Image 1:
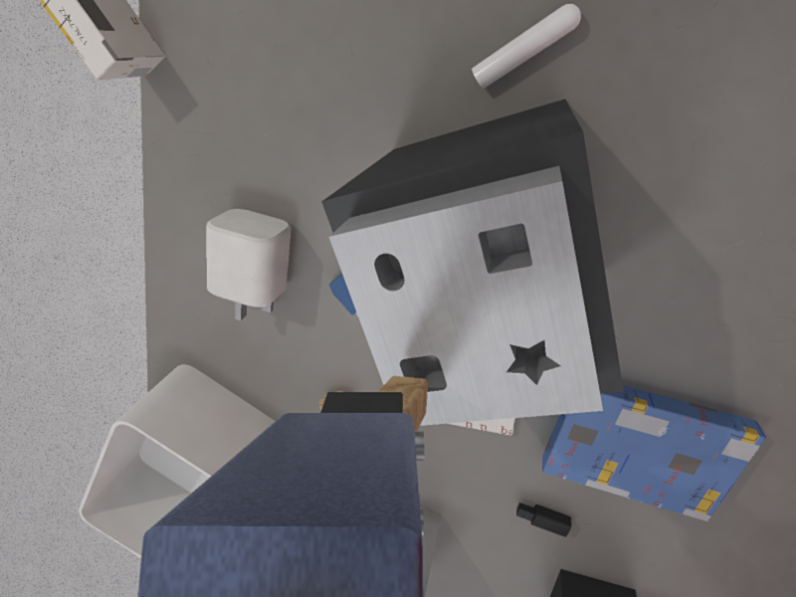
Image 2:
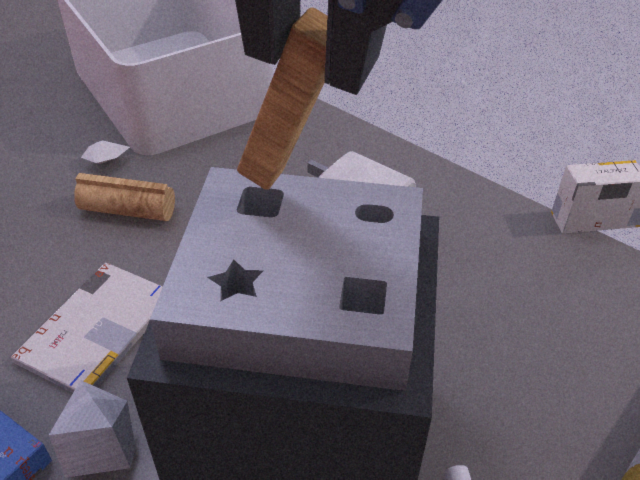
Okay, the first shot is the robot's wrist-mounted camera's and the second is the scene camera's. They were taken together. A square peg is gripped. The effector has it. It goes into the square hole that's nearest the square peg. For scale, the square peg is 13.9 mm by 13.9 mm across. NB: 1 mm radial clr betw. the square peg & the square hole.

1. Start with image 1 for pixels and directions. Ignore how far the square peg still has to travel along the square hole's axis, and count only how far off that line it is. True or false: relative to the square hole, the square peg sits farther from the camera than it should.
True
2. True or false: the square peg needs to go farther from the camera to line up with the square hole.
False
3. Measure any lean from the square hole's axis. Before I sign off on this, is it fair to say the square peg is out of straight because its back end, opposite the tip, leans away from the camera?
No
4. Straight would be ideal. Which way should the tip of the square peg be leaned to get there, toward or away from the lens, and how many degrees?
Toward the lens, 21°
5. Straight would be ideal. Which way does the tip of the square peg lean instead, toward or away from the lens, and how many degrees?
Away from the lens, 21°
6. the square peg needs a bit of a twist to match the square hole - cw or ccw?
ccw
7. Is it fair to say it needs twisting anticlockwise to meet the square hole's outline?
Yes
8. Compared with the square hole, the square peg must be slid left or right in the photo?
Right
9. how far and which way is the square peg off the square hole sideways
2.6 mm left
